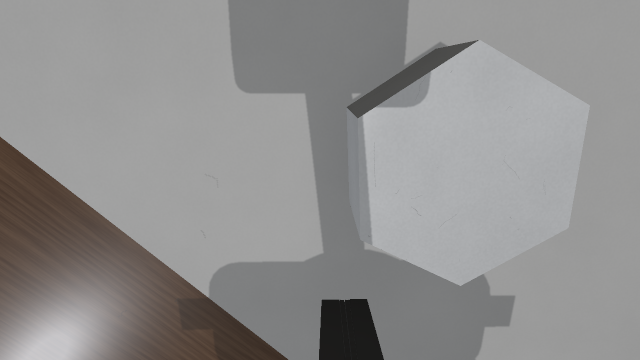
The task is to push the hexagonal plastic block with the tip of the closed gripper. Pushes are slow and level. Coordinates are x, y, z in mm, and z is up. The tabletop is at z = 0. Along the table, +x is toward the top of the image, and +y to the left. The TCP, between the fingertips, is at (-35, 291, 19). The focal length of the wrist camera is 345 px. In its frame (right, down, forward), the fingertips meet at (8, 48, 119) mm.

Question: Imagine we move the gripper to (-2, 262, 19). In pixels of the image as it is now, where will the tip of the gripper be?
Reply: (436, 231)

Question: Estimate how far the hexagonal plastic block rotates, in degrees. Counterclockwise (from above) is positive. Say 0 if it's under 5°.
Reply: 16
